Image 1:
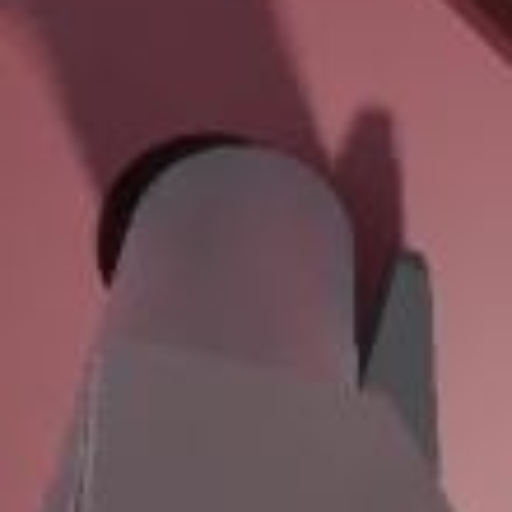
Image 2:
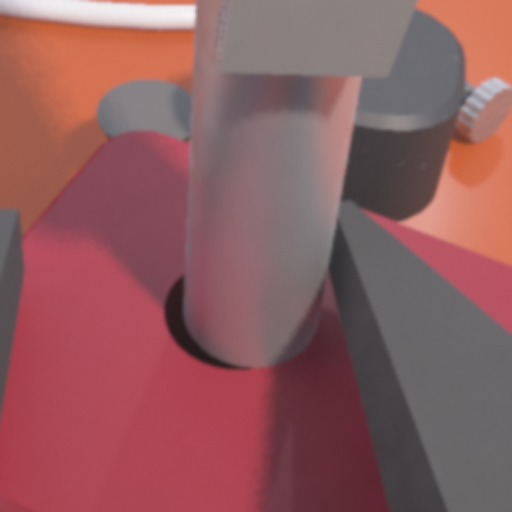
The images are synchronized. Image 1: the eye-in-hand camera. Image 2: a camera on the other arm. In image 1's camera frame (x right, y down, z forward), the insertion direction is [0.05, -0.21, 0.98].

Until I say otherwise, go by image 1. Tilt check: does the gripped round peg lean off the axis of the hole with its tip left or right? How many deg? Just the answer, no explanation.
Right, 2 deg

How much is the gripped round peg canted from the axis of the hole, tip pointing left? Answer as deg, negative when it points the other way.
-2

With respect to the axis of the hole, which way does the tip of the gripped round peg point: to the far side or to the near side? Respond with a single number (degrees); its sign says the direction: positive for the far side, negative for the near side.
-1

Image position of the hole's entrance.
x=210, y=244

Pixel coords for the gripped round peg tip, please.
x=240, y=254

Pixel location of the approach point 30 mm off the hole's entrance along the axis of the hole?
x=194, y=383

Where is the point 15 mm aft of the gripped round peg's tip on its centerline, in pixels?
x=230, y=321

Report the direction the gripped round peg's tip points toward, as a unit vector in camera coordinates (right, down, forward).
[0.08, -0.23, 0.97]

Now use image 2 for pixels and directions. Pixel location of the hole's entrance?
x=232, y=312

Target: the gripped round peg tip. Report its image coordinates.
x=251, y=310

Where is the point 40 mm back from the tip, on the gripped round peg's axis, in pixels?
x=273, y=96

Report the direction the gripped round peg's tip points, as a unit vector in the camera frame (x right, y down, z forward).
[-0.04, 0.74, 0.68]

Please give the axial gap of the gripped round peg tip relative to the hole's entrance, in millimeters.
0.5 mm

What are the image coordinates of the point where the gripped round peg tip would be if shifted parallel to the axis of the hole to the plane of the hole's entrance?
x=250, y=312

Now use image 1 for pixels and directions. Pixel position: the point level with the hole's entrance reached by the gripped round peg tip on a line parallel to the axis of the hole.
x=240, y=253
